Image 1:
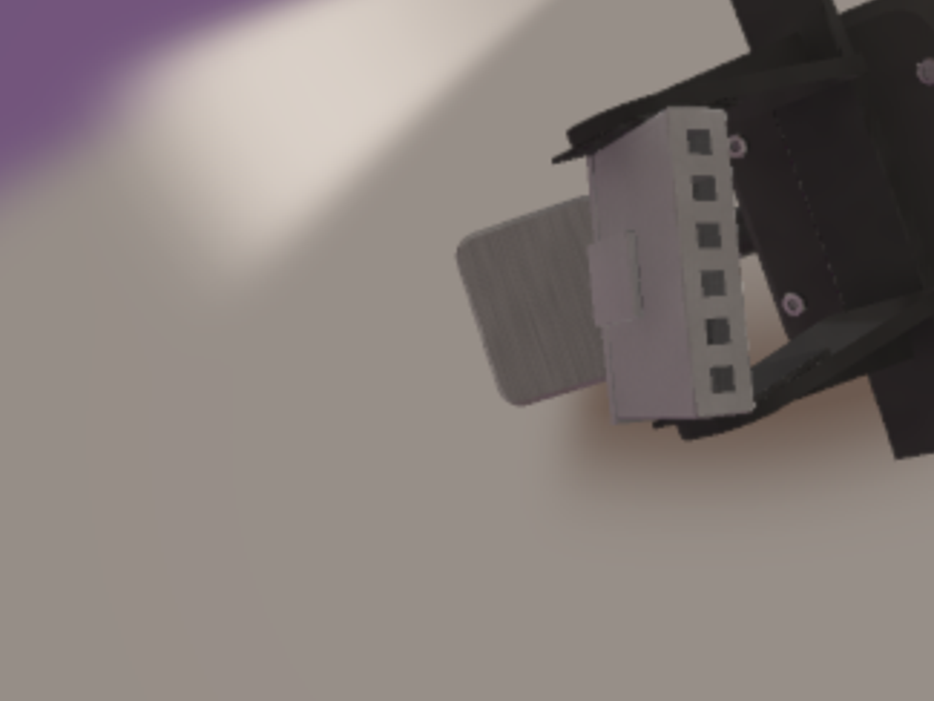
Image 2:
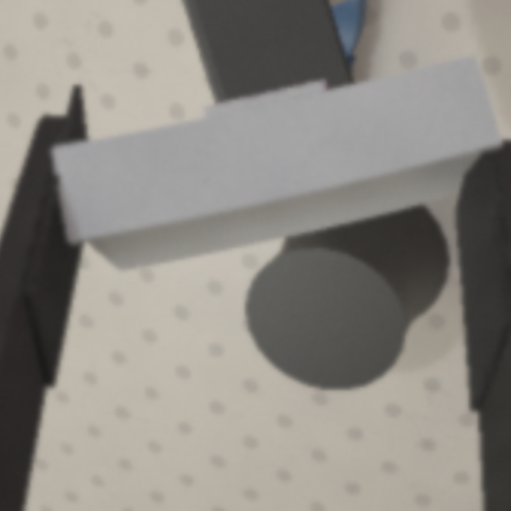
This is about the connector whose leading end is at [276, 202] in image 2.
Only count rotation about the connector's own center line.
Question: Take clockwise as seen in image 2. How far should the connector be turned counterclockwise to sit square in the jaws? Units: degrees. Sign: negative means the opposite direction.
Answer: -16.5
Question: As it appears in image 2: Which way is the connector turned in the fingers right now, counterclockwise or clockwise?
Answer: counterclockwise
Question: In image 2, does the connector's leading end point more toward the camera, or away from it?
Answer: away
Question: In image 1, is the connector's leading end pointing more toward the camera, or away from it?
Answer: toward
